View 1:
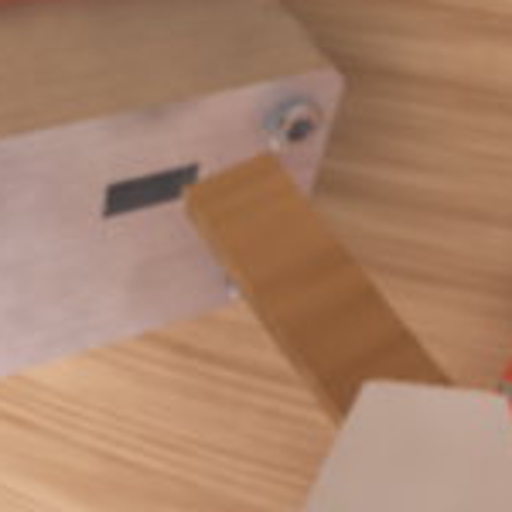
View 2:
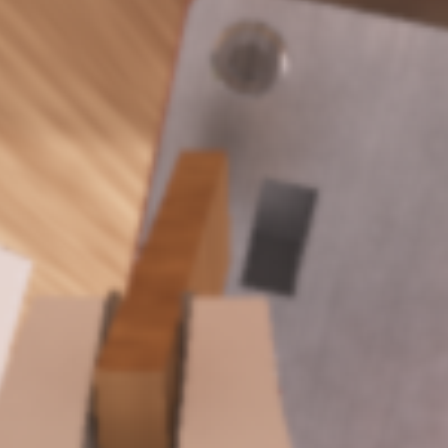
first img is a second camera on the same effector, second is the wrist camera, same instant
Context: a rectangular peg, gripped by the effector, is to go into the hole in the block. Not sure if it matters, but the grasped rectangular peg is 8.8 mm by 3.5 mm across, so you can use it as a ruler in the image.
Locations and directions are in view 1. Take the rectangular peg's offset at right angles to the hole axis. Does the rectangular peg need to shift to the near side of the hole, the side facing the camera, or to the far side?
far
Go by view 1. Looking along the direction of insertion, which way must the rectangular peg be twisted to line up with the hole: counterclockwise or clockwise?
clockwise
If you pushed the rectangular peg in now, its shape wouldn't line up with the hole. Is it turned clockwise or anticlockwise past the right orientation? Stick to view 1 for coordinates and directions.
It's turned anticlockwise past it.
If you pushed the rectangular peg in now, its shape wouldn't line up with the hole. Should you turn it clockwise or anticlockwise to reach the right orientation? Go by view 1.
Turn it clockwise.
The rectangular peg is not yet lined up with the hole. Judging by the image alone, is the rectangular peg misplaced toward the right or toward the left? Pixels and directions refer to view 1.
Toward the right
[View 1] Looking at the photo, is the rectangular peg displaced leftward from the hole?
No
